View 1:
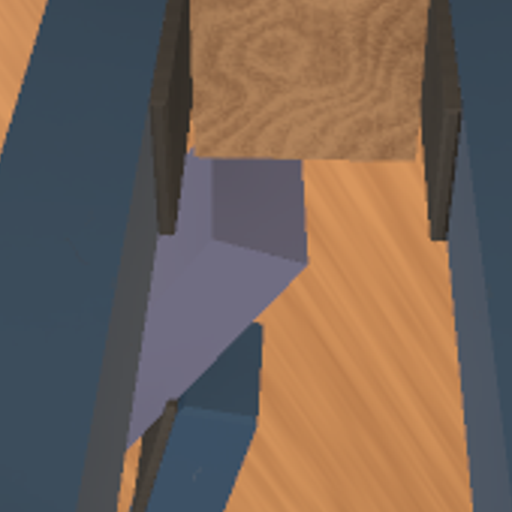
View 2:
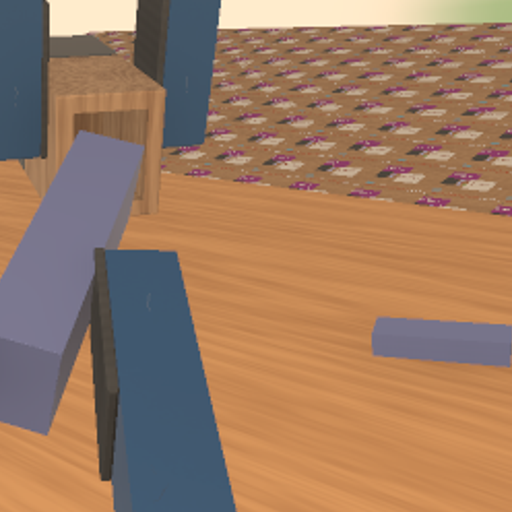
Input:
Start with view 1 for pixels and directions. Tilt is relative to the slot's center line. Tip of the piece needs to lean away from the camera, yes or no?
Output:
Yes

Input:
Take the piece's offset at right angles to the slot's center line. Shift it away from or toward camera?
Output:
Away

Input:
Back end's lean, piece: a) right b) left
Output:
b

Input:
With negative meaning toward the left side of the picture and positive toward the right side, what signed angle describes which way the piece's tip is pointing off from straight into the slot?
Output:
+28°

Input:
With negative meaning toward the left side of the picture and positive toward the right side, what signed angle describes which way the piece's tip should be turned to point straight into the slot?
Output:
-28°

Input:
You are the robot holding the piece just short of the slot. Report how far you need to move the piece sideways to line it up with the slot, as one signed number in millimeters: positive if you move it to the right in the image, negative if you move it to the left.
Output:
+5.7 mm
